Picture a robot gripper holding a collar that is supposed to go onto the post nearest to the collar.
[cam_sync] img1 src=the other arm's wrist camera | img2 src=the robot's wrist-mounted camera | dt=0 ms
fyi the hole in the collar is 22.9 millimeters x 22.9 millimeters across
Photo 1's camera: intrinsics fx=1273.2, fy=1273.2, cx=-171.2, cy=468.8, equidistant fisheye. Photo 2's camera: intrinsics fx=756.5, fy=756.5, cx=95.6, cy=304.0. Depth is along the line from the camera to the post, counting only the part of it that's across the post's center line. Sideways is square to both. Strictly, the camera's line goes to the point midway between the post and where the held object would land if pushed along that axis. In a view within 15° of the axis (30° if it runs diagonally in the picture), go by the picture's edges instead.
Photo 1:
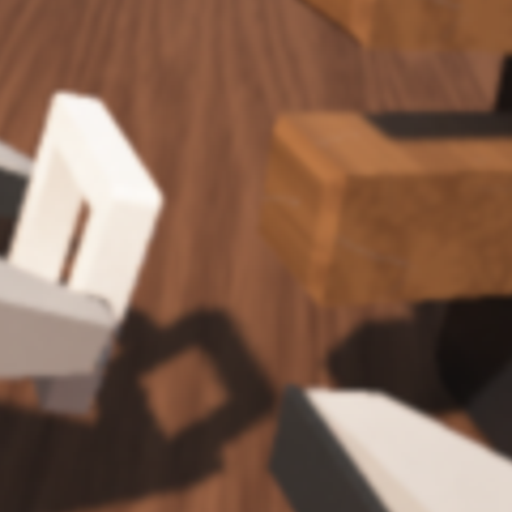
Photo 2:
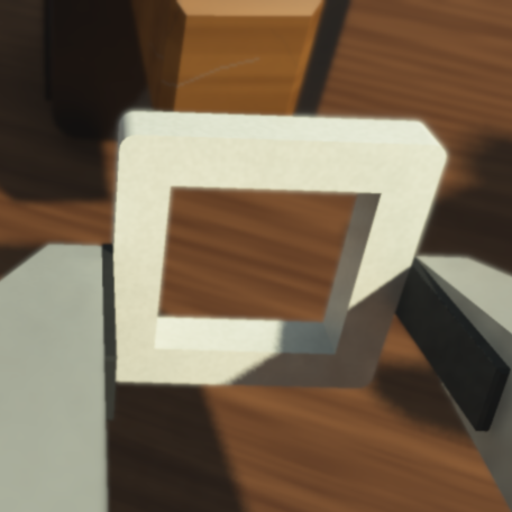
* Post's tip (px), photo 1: (289, 209)
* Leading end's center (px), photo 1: (94, 252)
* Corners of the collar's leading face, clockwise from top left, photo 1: (98, 98), (164, 198), (87, 419), (40, 294)
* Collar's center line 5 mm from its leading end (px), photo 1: (61, 247)
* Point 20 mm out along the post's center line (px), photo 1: (163, 216)
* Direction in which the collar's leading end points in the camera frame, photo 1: [0.98, 0.10, 0.15]
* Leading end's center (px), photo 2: (250, 246)
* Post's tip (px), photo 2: (238, 72)
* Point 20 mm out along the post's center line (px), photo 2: (268, 159)
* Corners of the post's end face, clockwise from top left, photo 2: (186, 15), (311, 15), (283, 121), (172, 122)
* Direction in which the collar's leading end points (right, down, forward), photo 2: [0.01, -0.60, 0.80]
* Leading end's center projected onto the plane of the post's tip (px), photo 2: (212, 111)
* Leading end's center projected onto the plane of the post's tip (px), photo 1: (275, 239)

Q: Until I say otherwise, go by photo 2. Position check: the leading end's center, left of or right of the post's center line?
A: Left

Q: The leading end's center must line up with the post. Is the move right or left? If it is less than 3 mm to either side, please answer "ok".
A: Right

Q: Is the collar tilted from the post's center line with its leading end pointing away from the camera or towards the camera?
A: Away

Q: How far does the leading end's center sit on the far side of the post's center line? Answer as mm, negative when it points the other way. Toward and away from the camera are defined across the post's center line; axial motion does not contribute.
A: 4.9
